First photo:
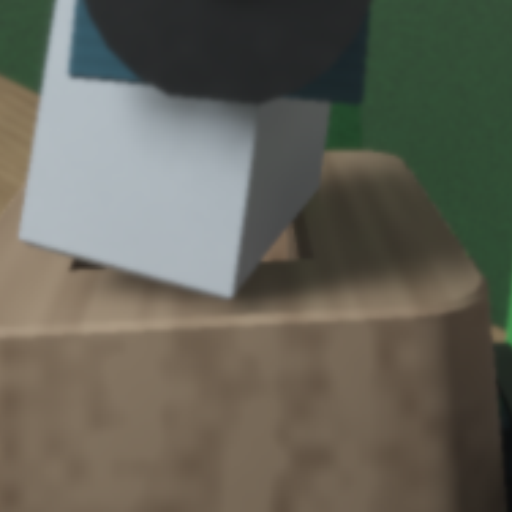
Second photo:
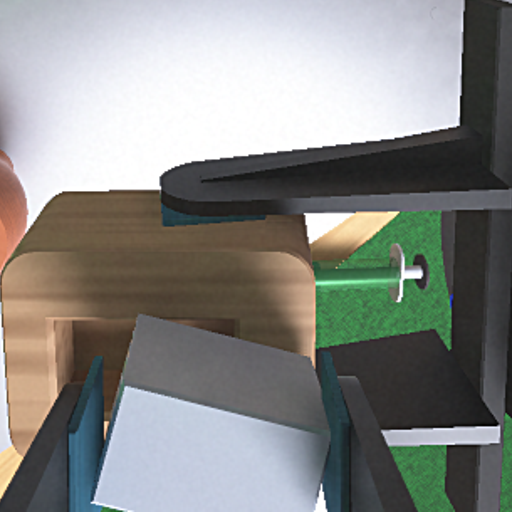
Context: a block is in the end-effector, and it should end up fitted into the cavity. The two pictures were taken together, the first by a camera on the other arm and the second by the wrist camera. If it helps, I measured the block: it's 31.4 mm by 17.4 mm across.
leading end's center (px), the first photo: x=185, y=216
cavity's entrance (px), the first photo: x=196, y=211
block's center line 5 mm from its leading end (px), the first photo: x=194, y=158
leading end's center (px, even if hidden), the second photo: x=211, y=382
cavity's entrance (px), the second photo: x=144, y=370
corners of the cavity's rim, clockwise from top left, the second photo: x=51, y=323, x=233, y=323, x=234, y=416, x=56, y=416
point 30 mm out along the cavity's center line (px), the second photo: x=110, y=510
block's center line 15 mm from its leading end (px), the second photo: x=212, y=428
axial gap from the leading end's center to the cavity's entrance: 2.6 mm
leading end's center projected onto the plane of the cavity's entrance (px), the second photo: x=212, y=373
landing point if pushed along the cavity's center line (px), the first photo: x=187, y=247

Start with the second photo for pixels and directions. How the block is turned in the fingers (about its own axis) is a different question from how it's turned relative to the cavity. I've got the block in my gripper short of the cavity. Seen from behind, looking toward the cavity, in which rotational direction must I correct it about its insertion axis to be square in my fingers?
Counter-clockwise

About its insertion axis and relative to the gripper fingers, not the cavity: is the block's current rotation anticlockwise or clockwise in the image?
clockwise

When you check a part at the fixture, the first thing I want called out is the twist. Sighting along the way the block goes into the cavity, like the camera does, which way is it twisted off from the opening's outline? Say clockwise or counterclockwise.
clockwise

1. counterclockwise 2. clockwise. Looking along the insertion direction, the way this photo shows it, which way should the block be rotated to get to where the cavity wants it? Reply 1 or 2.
1

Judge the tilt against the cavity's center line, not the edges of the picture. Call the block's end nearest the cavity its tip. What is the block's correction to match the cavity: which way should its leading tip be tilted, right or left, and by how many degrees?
Right, 2 degrees

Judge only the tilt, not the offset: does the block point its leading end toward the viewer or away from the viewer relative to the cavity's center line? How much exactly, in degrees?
12° away

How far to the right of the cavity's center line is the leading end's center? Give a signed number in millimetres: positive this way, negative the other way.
12.2

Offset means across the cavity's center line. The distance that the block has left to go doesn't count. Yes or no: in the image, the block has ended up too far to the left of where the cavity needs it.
No
